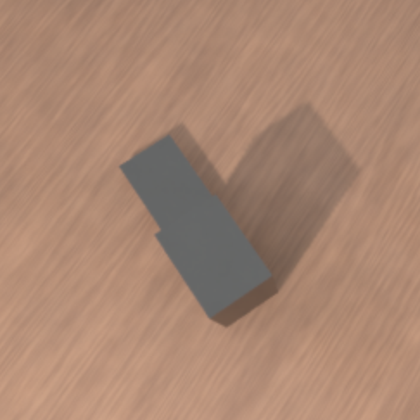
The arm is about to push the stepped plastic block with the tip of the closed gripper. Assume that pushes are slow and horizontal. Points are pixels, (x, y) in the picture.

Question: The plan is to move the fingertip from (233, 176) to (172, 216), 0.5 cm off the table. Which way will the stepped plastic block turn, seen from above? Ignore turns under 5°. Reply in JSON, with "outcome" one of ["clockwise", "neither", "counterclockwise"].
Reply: {"outcome": "counterclockwise"}
